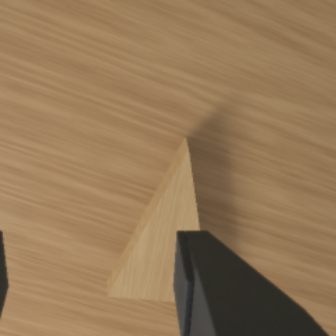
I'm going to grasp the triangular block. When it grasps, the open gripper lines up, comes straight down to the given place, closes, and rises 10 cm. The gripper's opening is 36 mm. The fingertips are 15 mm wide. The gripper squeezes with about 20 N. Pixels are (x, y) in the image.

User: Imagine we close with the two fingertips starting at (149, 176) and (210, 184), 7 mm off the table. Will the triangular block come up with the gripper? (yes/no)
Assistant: yes
